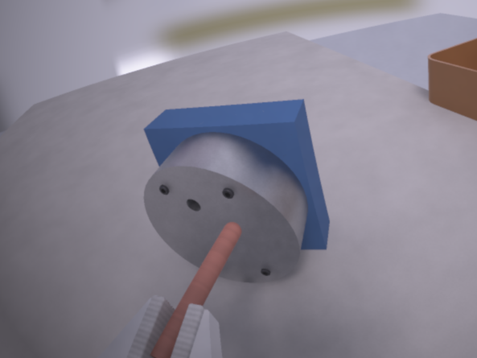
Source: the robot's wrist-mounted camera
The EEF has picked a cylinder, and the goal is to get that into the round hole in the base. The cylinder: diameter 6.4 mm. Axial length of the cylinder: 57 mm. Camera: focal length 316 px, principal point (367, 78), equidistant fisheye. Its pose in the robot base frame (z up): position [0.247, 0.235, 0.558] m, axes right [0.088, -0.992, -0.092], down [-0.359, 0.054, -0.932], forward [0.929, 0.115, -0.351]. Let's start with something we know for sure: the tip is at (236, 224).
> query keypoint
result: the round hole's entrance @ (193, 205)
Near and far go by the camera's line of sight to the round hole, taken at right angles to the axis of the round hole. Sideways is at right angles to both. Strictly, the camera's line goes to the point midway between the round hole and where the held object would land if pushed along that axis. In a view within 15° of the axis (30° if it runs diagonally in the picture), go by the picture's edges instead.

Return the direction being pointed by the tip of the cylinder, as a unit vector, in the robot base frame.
[1.00, -0.02, 0.00]
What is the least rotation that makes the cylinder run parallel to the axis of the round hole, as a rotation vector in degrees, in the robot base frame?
[0, 0, 7]
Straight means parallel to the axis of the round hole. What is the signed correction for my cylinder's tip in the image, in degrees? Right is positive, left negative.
-5°
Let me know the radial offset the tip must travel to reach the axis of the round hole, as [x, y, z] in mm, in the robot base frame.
[-2.5, 24.6, -1.7]
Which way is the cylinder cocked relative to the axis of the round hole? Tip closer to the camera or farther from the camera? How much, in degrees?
Closer, 4°
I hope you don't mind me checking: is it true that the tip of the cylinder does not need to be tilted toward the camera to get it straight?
Yes
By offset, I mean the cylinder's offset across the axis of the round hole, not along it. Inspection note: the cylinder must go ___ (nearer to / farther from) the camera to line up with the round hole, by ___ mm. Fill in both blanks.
Farther from, 17.1 mm
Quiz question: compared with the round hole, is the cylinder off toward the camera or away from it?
Toward it
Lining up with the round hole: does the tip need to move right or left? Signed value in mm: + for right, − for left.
-17.9
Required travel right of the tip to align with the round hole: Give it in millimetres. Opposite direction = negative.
-17.9
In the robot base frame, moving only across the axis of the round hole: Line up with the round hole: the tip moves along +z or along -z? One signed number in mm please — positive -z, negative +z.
1.7
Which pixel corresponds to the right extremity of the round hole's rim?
(200, 209)
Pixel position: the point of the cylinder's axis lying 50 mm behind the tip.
(170, 342)
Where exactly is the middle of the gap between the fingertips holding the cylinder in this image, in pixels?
(184, 309)
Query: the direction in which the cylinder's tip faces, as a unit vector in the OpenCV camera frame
[0.11, -0.36, 0.93]
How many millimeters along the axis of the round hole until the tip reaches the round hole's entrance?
10.9 mm
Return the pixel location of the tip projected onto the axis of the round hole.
(182, 223)
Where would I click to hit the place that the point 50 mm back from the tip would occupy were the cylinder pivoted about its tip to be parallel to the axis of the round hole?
(188, 349)
